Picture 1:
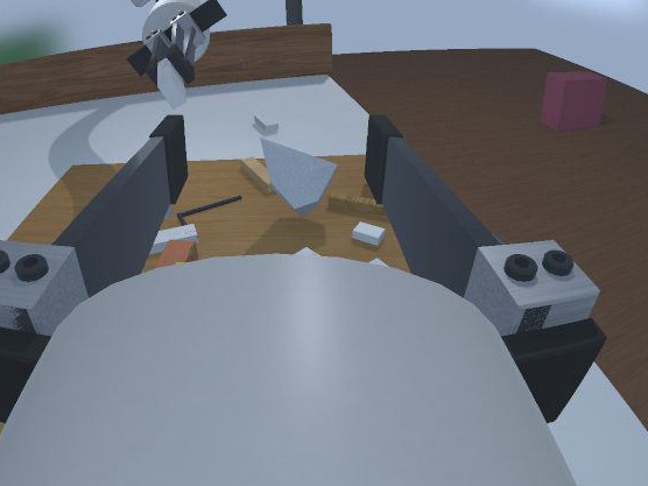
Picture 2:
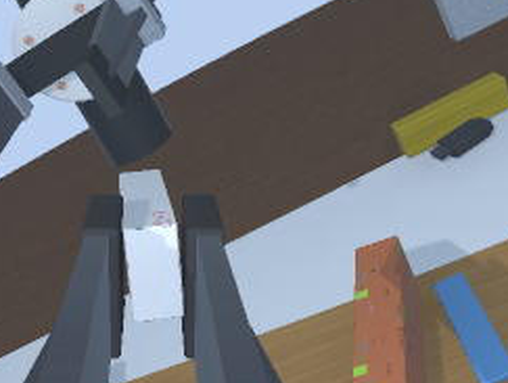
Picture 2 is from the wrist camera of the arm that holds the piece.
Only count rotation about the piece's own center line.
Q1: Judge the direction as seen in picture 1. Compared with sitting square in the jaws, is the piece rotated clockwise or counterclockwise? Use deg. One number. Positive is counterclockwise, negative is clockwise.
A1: -5
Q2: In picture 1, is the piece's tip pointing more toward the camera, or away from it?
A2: toward
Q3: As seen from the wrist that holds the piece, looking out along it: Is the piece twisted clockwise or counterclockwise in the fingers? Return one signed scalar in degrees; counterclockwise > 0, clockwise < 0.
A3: 5
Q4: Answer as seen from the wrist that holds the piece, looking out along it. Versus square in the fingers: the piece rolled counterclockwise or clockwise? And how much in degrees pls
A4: 5 degrees counterclockwise
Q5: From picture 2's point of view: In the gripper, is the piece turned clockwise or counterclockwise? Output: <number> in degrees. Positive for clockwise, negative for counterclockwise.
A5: -5
